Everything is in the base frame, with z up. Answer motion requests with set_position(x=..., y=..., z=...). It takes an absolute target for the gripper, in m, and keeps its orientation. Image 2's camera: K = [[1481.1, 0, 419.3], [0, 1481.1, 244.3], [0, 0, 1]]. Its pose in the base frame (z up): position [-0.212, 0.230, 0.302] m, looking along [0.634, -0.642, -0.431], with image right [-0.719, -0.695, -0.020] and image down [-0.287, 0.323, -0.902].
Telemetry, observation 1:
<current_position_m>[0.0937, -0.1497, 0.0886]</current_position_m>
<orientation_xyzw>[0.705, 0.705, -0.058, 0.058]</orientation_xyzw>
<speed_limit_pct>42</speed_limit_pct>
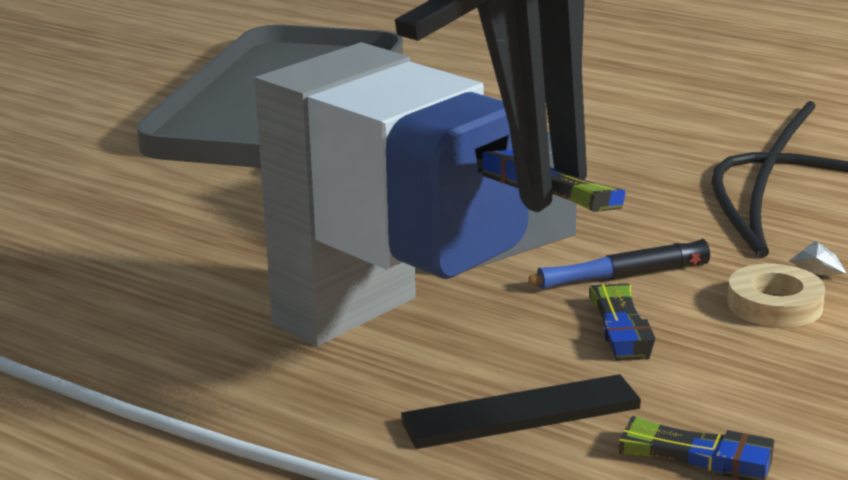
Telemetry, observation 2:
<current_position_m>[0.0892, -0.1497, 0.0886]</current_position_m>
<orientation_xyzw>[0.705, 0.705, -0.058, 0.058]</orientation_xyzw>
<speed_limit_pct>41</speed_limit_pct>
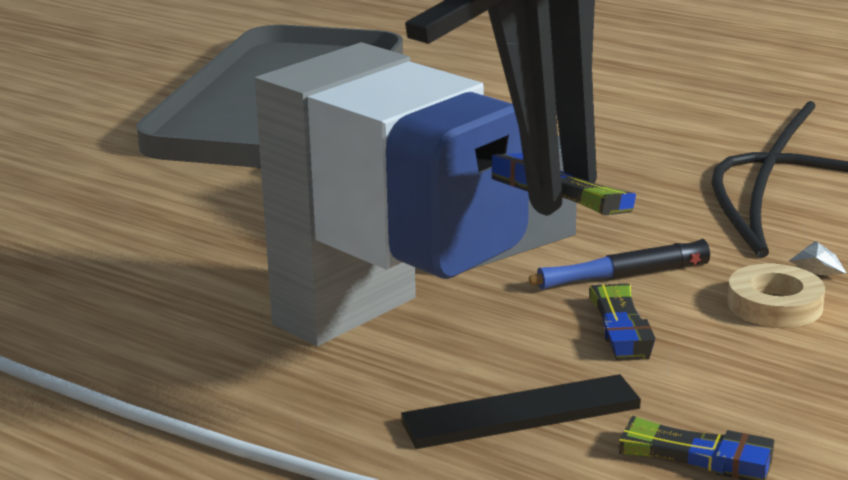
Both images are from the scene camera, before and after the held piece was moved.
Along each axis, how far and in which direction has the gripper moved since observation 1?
[-0.0045, 0.0000, 0.0000]
